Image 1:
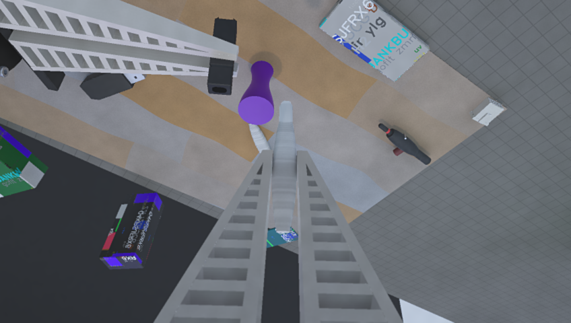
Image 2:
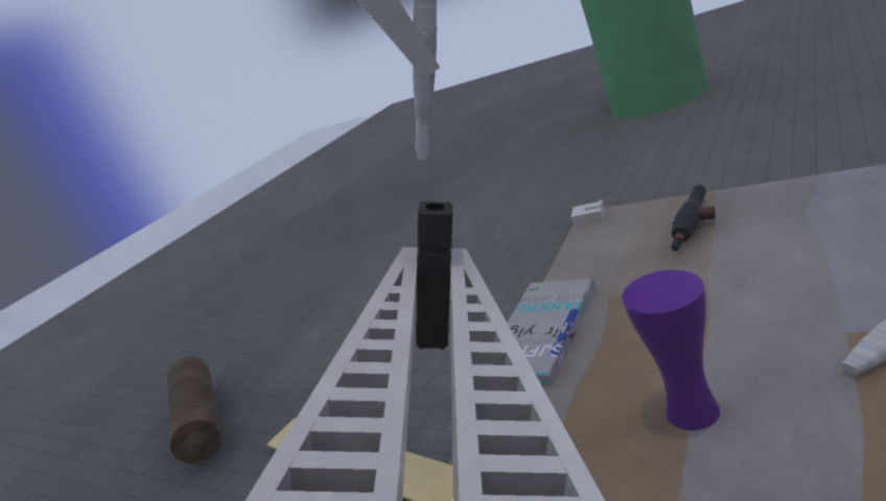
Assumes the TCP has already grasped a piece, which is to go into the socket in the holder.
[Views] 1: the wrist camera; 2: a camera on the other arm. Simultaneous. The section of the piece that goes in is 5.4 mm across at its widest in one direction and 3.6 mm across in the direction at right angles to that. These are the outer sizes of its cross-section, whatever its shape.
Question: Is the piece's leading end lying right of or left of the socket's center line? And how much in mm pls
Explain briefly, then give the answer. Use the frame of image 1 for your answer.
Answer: Tip at [286, 102], socket at [219, 89]
Gap along the axis ≈ 5.9 mm
Pushed straight in, it lands at [286, 90]
Its miss has a component of 67.1 px right
Scale that way ≈ 2.38 px/mm
Offset = 67.1 / 2.38 = 28.2 mm
=> 28.2 mm right
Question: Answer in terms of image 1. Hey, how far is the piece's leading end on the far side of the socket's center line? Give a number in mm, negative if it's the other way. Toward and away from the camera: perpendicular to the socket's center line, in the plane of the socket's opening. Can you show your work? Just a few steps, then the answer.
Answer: Image 1: tip at [286, 102], socket at [219, 89]
Image 2: tip at [422, 158], socket at [435, 206]
Let g be the gap along the axis, d the offset away from image 1's camera, and s the offset to the right in image 1
s ≈ 28.3 mm
In image 1 it looks 1.3 mm out along the axis: 0.85 g + 0.53 d - 0.05 s = 1.3
In image 2 it looks -4.1 mm across the axis (right is positive): 1.0 d + 0.01 s = -4.1
Solving: g = 5.9 mm, d = -4.4 mm
=> -4.4
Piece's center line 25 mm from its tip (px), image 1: [284, 157]
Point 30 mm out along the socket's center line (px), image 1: [212, 154]
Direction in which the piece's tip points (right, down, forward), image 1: [0.02, -0.93, 0.38]
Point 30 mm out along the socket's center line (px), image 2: [438, 75]
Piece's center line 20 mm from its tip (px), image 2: [423, 84]
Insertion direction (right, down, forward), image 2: [-0.03, 0.94, 0.34]
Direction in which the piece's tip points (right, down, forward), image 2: [-0.03, 0.94, 0.34]
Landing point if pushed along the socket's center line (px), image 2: [421, 179]
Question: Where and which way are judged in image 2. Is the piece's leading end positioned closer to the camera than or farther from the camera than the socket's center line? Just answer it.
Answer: Farther
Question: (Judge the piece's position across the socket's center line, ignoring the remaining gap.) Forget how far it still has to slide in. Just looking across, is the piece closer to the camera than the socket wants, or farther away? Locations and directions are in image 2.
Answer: farther away
